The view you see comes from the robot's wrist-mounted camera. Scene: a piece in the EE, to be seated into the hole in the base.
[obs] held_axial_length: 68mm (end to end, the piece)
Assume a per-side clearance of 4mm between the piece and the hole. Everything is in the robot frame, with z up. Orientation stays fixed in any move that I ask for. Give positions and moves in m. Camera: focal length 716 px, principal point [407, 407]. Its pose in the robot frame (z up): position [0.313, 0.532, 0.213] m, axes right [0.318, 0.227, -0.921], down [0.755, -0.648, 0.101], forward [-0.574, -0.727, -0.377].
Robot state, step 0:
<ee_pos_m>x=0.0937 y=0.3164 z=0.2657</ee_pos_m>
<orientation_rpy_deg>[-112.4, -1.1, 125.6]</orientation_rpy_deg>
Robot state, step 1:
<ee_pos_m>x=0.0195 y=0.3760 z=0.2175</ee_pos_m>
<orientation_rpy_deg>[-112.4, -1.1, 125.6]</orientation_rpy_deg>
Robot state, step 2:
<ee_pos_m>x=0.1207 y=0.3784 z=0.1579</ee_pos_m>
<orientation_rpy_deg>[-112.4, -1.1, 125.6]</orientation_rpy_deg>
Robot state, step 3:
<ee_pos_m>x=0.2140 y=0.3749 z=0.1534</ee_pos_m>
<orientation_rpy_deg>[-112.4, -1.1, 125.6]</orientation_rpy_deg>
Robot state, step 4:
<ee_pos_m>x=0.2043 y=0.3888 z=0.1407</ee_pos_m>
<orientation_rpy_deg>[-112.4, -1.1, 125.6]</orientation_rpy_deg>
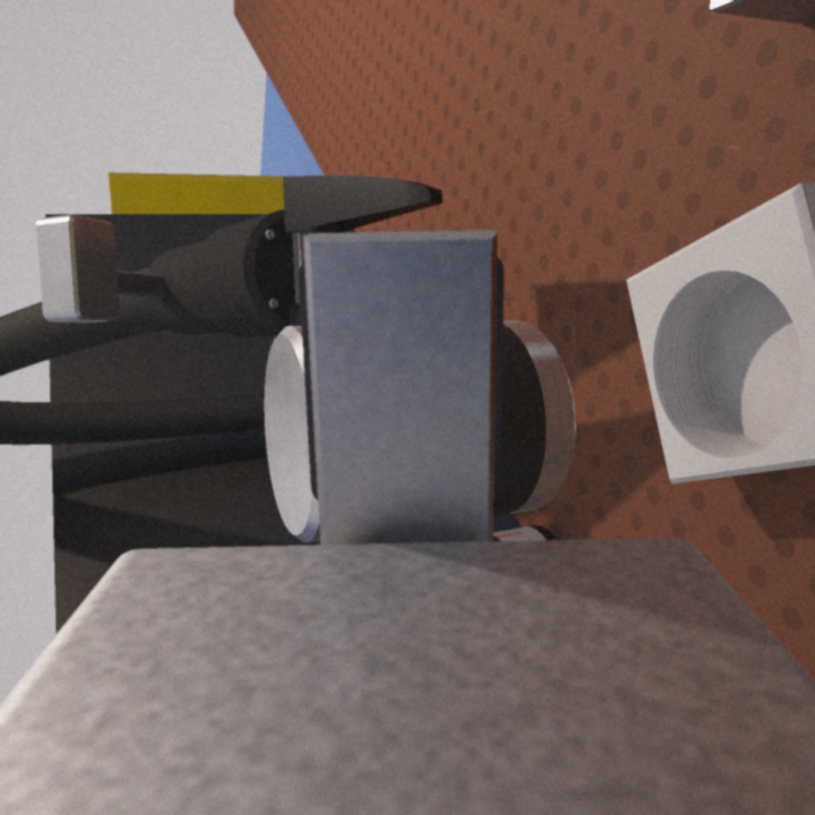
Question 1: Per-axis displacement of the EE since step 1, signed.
x=0.1848 y=0.0128 z=-0.0768

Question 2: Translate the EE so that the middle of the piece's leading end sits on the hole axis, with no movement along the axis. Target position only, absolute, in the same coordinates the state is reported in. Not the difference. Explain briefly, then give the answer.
Now at x=0.2043 y=0.3888 z=0.1407
Move by x=-0.0079 y=0.0033 z=0.0000
x: 0.2043 - 0.0079 = 0.1964
y: 0.3888 + 0.0033 = 0.3921
z: 0.1407 + 0.0000 = 0.1407
So: x=0.1964 y=0.3921 z=0.1407

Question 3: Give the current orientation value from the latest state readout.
[-112.4, -1.1, 125.6]

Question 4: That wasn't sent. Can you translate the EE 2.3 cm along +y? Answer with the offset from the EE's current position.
x=0.0000 y=0.0230 z=0.0000
